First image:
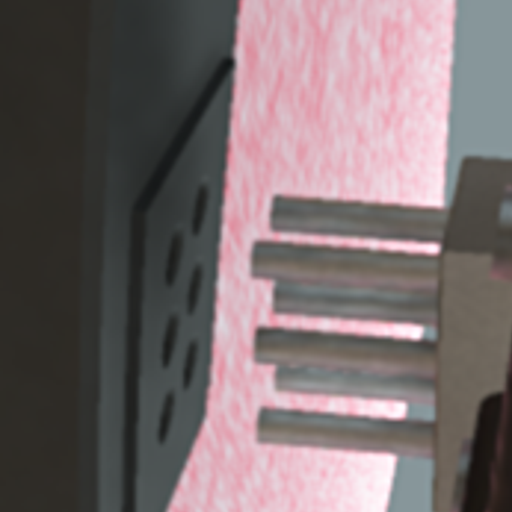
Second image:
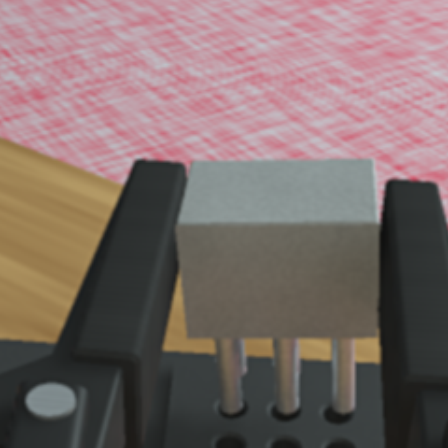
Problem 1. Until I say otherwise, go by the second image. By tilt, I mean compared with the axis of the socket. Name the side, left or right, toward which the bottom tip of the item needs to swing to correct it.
left
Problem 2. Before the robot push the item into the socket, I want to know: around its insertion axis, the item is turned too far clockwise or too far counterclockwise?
Too far clockwise
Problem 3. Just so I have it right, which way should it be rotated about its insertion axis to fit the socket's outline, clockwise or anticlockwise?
Anticlockwise
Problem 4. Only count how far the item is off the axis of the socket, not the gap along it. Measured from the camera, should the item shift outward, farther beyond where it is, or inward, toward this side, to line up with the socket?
Inward
